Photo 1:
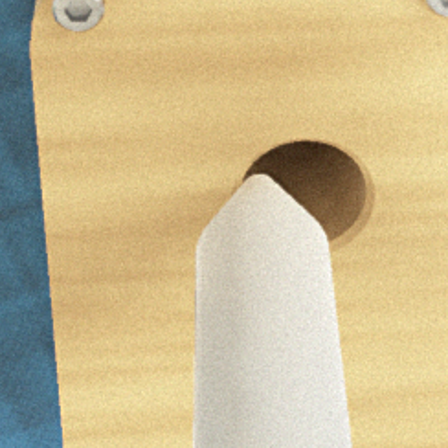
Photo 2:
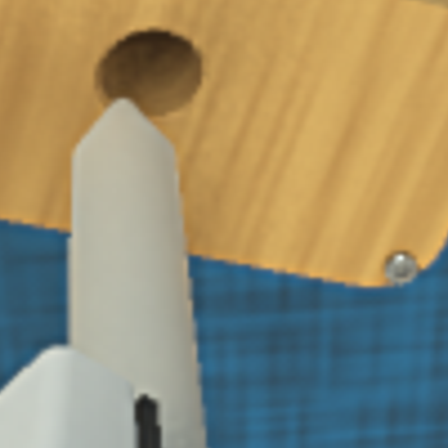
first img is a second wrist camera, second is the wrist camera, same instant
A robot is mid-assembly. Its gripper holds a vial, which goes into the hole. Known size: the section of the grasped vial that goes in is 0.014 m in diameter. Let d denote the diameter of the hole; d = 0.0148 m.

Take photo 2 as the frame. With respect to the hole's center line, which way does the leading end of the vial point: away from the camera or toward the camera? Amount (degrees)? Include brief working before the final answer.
If it were straight, the vial would be seen about 34° from end-on
It's seen about 35° from end-on
Its rear end leans 35 - 34 = 1° away from the camera, so its leading end points toward the camera
Answer: Toward, 1°

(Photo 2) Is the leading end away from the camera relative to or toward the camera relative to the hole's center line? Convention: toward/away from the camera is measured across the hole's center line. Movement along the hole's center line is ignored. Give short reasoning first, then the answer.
Photo 2: leading end at (122, 109), hole at (152, 77)
Photo 1: leading end at (258, 187), hole at (303, 199)
Let g be the gap along the axis, d the offset away from photo 2's camera, and s the offset to the right in photo 2
s ≈ -4.6 mm
In photo 2 it looks 3.9 mm out along the axis: 0.54 g + 0.84 d + 0.02 s = 3.9
In photo 1 it looks -4.7 mm across the axis (right is positive): -0.98 d + 0.22 s = -4.7
Solving: g = 1.5 mm, d = 3.8 mm
Answer: Away

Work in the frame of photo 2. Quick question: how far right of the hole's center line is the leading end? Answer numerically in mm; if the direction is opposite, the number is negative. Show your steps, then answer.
Leading end at (122, 109), hole at (152, 77)
Gap along the axis ≈ 1.5 mm
Pushed straight in, it lands at (121, 103)
Its miss has a component of 32.1 px left
Scale that way ≈ 6.97 px/mm
Offset = 32.1 / 6.97 = 4.6 mm
Answer: -4.6
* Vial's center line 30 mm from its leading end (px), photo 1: (268, 367)
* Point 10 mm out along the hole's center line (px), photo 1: (310, 252)
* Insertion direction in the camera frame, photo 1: [-0.10, -0.42, 0.90]
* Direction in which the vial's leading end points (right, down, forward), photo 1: [-0.08, -0.42, 0.90]
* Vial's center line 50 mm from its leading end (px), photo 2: (134, 386)
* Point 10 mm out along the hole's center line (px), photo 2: (156, 117)
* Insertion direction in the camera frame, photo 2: [-0.08, -0.42, 0.91]
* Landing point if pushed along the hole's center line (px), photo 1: (258, 179)
